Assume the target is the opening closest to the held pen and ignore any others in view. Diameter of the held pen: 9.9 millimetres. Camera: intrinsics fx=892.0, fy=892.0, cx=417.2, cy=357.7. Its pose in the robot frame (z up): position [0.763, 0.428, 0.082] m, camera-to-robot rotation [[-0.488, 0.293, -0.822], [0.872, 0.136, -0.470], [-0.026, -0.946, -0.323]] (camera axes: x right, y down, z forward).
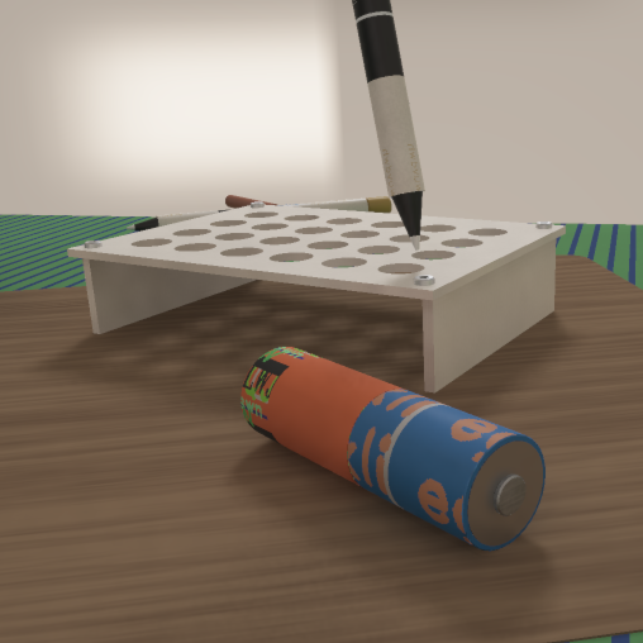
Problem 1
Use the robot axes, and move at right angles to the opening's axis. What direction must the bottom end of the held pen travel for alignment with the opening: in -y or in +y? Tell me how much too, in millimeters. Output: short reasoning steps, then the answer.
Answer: Move right ≈ -4.5 mm, along [-0.50, 0.87, 0.00]
Move away from the camera ≈ -1.5 mm, along [-0.87, -0.50, 0.00]
y: -4.5 × 0.87 + -1.5 × -0.5 = -3.2 mm
=> 3.2 mm -y
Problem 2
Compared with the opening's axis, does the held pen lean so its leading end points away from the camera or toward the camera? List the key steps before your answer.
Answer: If it were straight, the held pen would be seen about 78° from end-on
It's seen about 92° from end-on
Its top leans 92 - 78 = 14° away from the camera, so its leading end points toward the camera
=> Toward
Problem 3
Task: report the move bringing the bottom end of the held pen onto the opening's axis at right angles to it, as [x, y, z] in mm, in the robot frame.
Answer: [3.5, -3.2, 0.0]
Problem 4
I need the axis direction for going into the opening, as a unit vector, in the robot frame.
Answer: [0.00, 0.00, -1.00]
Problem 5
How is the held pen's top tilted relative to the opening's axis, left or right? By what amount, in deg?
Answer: 9 deg left
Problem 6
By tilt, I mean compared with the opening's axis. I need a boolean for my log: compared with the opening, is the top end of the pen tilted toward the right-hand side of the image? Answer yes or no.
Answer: no
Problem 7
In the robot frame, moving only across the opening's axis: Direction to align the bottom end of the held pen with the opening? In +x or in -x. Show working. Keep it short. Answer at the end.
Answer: Move right ≈ -4.5 mm, along [-0.50, 0.87, 0.00]
Move away from the camera ≈ -1.5 mm, along [-0.87, -0.50, 0.00]
x: -4.5 × -0.5 + -1.5 × -0.87 = 3.6 mm
=> +x
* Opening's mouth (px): (401, 268)
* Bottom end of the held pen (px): (417, 250)
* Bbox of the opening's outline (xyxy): [377, 263, 424, 273]
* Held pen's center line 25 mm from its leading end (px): (400, 156)
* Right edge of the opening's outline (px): (424, 267)
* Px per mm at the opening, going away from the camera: 0.8
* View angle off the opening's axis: 77 deg
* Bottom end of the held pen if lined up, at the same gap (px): (400, 251)
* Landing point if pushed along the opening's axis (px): (417, 266)
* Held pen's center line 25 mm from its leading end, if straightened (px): (414, 154)
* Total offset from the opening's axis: 4.7 mm
